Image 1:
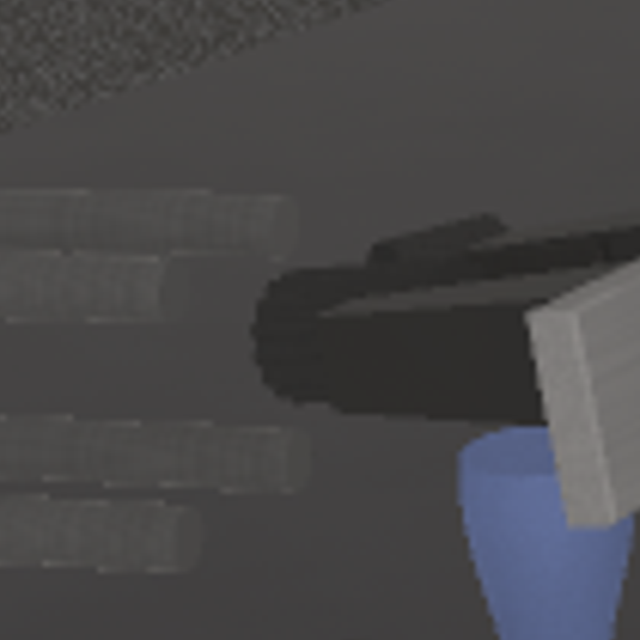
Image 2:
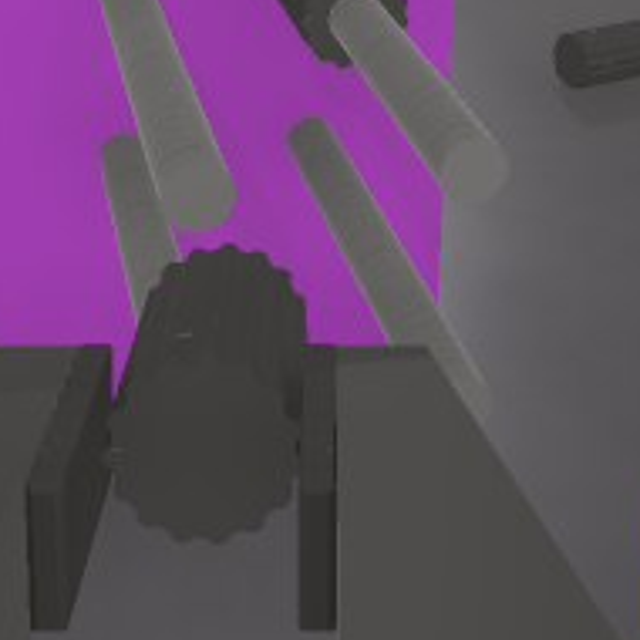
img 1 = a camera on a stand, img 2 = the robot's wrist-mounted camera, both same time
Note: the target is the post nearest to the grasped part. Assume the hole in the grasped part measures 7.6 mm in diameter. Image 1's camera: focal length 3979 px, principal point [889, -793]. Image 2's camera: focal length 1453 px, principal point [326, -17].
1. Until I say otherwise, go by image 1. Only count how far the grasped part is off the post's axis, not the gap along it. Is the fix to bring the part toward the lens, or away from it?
Toward the lens, 1.4 mm.
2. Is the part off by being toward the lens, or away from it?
Away from the lens, 1.4 mm.
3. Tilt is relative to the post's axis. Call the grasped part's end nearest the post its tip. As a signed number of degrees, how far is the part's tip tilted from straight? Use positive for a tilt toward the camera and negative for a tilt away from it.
-16.1°
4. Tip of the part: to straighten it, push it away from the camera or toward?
Toward
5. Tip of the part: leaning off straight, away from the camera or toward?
Away
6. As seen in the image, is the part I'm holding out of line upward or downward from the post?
downward
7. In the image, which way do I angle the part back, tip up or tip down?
Tip up
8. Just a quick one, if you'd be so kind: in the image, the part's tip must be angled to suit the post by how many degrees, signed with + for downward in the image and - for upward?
-4.8°
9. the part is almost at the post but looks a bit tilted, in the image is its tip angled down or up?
its tip is angled down.
